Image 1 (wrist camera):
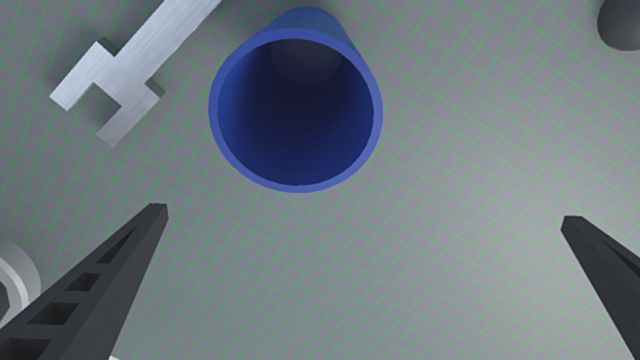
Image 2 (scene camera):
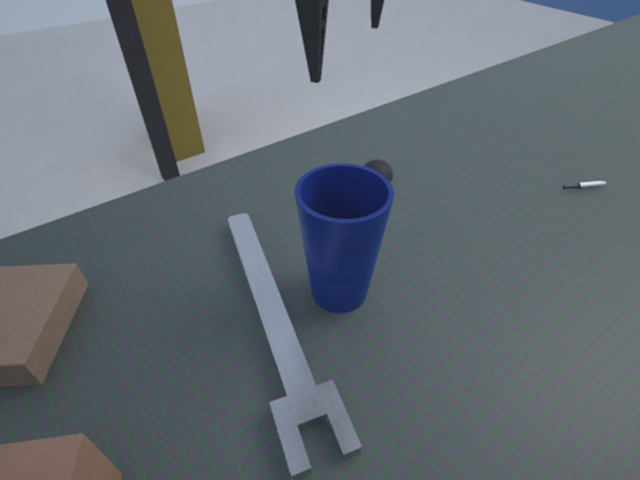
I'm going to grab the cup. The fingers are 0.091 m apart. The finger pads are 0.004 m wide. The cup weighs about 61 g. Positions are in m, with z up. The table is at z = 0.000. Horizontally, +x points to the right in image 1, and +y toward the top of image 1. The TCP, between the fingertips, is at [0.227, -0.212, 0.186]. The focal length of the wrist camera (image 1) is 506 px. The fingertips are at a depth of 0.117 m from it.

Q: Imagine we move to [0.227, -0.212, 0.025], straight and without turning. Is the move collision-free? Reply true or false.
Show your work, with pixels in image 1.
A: Path of the gripper's tip: [364, 216] to [345, 46]
Height above the table: 0.186 m to 0.025 m
After 0.082 m, a finger hits the cup at [218, 89].
Answer: false
